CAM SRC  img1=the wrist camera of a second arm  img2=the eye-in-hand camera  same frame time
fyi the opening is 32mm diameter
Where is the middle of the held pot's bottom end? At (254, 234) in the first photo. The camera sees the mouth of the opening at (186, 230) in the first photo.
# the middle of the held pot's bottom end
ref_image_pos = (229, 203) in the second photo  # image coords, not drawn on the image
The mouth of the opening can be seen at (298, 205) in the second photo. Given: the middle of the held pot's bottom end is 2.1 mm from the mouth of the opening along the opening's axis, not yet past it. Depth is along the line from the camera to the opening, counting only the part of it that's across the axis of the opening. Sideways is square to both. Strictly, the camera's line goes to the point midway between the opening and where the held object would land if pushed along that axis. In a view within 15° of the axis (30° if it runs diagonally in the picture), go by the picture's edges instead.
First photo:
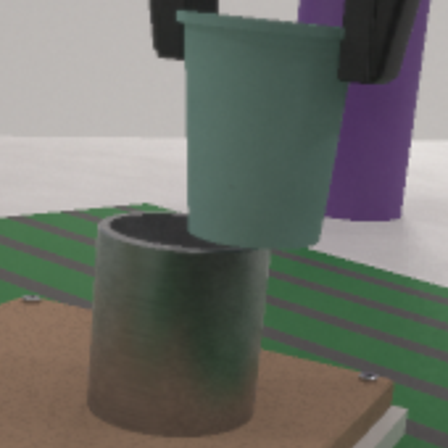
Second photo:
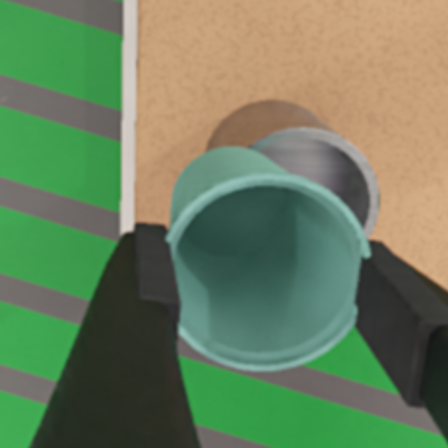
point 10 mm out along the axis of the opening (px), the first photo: (190, 183)
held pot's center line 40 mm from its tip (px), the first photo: (270, 34)
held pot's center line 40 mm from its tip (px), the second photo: (261, 269)
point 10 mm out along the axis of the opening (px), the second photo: (308, 219)
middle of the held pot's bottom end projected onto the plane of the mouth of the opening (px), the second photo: (228, 201)
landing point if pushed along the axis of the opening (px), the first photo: (253, 244)
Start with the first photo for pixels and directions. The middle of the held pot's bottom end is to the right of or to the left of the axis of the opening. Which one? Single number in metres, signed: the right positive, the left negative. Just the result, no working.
0.0141
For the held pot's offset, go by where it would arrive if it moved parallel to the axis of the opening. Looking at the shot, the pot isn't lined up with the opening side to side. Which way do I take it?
Left
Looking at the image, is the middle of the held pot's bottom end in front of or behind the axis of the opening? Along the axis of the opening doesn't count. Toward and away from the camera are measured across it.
in front
